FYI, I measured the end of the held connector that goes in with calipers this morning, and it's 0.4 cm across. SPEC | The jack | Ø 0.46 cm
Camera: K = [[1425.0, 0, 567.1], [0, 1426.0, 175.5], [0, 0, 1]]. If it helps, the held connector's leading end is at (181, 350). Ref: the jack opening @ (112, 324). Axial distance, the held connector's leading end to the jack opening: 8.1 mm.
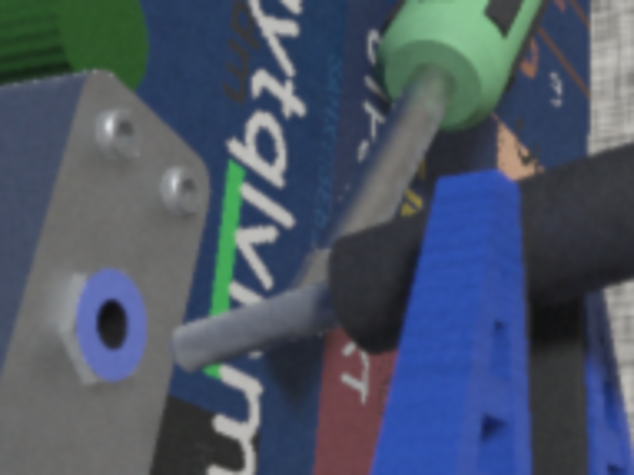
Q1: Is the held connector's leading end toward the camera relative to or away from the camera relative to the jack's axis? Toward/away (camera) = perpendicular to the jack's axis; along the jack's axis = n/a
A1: toward
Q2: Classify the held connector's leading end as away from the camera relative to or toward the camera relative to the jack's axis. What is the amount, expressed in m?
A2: 0.002 m toward
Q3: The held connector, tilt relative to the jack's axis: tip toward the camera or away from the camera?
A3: away
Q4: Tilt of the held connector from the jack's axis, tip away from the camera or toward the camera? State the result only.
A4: away
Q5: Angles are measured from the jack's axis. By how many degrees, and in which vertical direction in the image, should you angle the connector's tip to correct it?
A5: 10° up
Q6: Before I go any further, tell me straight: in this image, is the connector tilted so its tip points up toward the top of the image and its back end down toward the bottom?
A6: No
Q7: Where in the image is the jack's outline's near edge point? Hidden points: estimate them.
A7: (95, 325)
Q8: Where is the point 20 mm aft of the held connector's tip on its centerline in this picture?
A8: (383, 288)
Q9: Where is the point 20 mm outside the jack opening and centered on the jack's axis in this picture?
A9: (314, 304)
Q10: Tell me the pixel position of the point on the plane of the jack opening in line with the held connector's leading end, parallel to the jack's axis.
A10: (101, 358)
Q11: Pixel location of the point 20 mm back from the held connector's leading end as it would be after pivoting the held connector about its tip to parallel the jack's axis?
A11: (395, 331)
